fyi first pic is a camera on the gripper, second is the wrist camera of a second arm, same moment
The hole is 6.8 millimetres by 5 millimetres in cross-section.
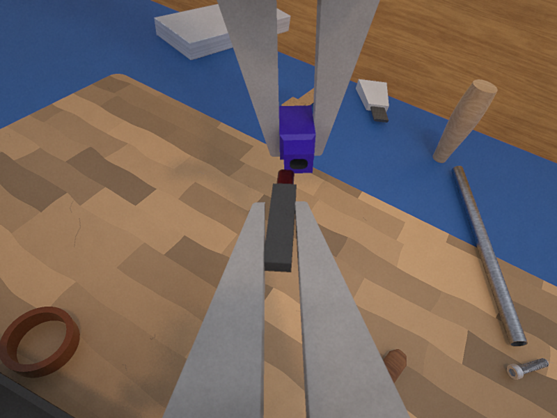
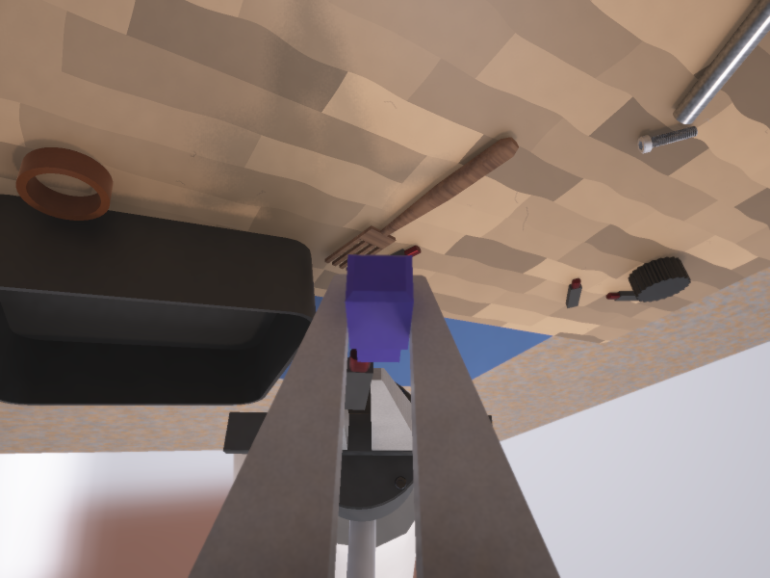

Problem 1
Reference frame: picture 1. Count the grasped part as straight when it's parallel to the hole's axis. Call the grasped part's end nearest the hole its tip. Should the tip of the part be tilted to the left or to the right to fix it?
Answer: The tip should be tilted to the left.

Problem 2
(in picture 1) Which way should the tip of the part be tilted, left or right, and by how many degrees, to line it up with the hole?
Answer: Left, 5 degrees

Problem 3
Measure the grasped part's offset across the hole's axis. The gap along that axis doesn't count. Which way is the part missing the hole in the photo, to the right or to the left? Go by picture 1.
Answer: It's missing it to the left.

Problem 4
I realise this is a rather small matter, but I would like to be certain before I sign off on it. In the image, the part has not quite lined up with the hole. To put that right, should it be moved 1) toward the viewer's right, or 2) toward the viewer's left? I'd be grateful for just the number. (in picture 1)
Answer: 1

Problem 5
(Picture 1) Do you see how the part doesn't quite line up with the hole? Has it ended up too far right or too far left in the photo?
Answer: It's ended up too far left.
